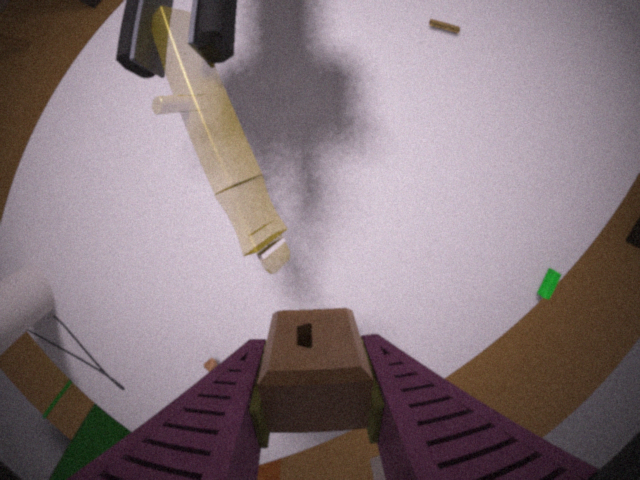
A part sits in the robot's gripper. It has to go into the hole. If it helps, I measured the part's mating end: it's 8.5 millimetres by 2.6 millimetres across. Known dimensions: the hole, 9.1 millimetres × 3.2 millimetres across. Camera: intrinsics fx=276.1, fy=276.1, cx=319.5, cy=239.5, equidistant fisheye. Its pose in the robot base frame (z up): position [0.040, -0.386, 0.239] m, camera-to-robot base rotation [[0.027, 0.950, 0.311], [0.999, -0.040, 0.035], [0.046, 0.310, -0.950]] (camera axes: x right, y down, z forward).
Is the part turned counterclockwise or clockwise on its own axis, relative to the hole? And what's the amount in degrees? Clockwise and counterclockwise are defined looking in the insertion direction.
clockwise, 27°
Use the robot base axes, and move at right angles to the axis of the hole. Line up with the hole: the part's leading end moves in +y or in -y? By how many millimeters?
+y, 4.8 mm
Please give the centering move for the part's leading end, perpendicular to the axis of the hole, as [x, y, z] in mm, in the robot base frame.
[-0.5, 4.8, 8.4]
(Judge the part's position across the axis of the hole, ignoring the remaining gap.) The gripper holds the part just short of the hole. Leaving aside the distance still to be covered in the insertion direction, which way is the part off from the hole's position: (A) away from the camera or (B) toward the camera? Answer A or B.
A
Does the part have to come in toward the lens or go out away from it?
in
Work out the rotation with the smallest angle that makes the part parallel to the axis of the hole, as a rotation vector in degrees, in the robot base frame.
[1, 1, -22]
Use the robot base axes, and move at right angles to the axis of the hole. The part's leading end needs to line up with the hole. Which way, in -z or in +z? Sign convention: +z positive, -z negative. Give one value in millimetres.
8.4
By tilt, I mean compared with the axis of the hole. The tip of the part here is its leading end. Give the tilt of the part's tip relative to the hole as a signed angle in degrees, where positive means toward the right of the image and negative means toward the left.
+22°
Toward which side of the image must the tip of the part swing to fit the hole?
Left
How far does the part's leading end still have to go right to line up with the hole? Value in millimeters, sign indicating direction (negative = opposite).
4.0
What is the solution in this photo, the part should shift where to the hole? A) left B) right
B
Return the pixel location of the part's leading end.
[279, 266]
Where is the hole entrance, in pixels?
[304, 334]
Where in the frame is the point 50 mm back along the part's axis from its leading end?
[187, 59]
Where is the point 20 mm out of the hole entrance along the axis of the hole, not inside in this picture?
[298, 237]
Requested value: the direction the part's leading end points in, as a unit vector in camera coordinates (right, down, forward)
[0.40, 0.89, 0.24]
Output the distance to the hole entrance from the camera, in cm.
5.6 cm
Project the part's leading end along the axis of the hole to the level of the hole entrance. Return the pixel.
[283, 314]
